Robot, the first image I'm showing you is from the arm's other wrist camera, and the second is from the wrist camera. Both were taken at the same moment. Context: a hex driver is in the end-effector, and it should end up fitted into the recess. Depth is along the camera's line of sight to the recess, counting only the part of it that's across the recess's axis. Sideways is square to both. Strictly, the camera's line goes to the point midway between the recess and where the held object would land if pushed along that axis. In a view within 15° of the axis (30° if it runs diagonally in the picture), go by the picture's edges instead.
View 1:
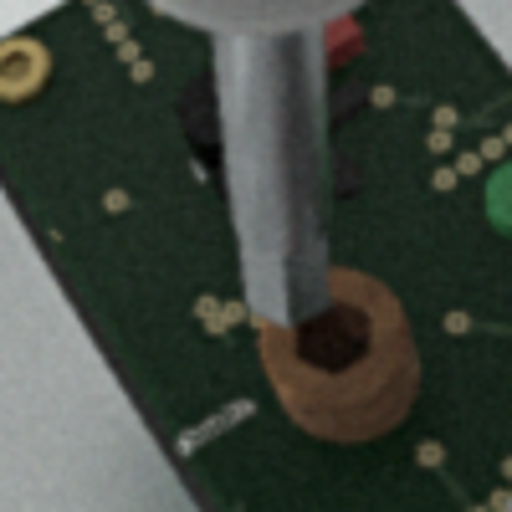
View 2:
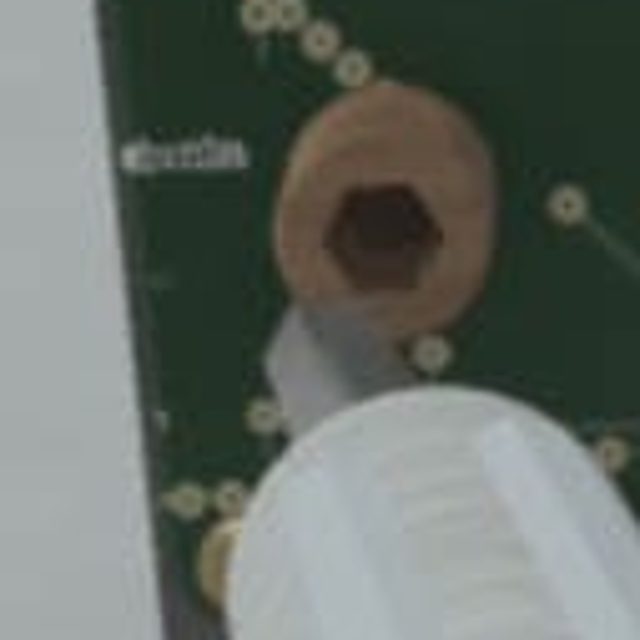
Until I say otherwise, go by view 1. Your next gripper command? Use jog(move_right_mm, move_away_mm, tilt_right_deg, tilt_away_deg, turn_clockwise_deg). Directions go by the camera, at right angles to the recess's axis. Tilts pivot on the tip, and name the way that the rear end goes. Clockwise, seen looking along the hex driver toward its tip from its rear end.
jog(1.7, 1.6, -9, -6, -1)

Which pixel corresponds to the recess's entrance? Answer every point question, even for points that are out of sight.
[332, 336]

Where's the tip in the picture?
[289, 290]

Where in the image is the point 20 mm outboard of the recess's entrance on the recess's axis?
[292, 234]

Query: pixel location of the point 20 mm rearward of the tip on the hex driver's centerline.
[275, 125]

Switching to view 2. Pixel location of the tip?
[329, 353]

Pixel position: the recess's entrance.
[383, 238]

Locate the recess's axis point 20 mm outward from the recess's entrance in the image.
[361, 362]

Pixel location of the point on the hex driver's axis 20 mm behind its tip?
[376, 461]

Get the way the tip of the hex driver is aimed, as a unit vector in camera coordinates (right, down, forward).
[-0.15, -0.38, 0.91]

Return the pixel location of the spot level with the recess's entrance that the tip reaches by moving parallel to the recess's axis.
[347, 262]

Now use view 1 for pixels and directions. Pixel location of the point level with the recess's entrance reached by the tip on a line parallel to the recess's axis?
[319, 361]

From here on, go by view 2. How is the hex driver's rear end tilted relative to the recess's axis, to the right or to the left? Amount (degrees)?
9 degrees right

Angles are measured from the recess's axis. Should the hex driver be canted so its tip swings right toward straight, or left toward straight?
Right
